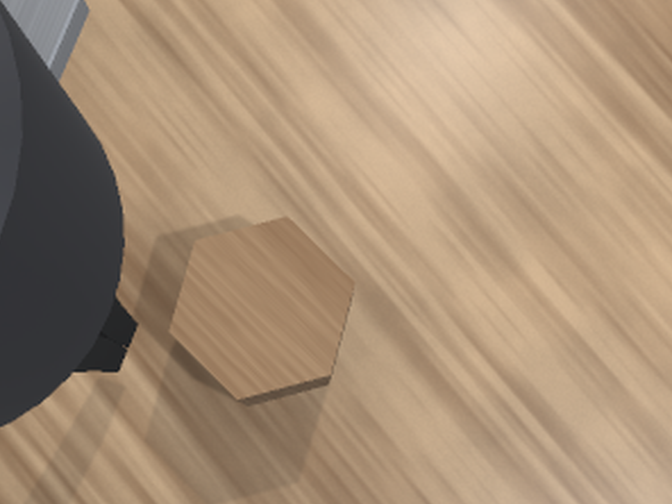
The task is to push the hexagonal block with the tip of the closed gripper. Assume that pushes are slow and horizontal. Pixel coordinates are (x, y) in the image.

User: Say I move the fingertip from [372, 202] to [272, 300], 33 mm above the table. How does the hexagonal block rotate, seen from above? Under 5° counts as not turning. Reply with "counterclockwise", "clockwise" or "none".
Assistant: none
